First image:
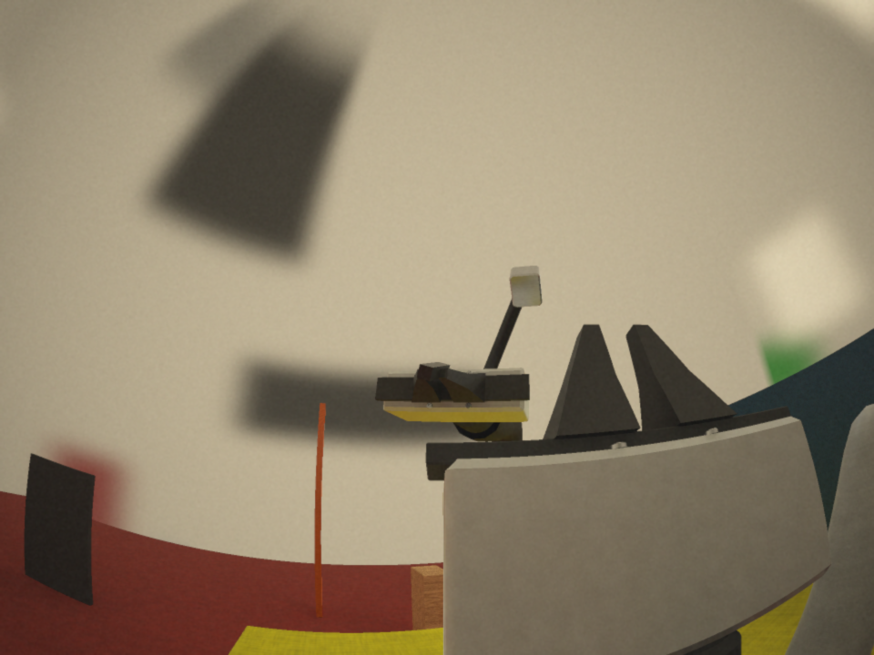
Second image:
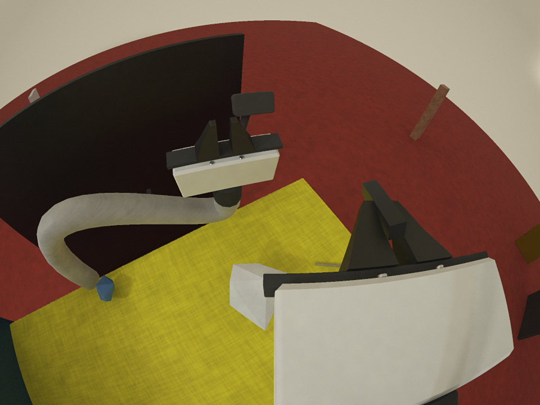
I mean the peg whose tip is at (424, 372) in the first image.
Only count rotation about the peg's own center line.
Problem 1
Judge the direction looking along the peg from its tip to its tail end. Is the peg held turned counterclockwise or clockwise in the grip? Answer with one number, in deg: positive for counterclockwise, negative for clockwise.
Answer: -15.8
